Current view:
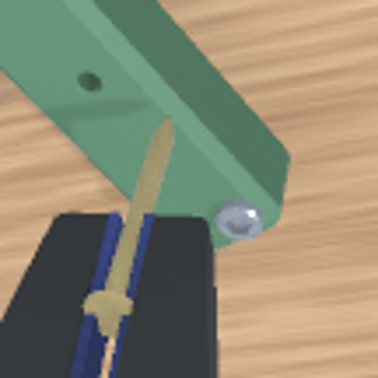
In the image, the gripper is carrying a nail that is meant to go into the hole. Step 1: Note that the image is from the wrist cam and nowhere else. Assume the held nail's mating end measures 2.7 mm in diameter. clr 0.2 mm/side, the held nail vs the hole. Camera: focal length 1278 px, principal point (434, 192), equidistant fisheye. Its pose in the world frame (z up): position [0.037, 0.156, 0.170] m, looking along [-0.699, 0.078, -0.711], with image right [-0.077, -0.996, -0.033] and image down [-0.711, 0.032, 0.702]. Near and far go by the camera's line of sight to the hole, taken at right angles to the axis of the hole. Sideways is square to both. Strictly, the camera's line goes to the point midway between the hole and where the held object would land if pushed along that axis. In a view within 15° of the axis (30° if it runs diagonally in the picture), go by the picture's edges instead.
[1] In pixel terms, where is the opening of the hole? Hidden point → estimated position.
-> (88, 83)
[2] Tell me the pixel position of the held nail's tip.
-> (169, 117)
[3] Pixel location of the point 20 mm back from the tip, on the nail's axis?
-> (136, 224)
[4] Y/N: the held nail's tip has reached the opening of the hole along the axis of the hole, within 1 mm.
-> no
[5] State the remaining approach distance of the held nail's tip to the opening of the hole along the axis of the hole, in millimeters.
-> 3 mm
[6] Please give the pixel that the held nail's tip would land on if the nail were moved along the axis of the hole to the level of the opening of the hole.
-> (174, 98)
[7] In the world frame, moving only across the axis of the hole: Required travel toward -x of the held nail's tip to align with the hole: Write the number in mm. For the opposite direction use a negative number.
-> -3
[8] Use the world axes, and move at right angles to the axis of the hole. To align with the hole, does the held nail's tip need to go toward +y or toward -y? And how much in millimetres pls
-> 11 mm +y
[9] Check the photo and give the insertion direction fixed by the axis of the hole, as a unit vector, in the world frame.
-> [0.00, 0.00, -1.00]
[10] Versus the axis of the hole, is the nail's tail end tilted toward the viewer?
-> yes
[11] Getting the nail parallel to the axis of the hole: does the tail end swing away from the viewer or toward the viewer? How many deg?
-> 4° away
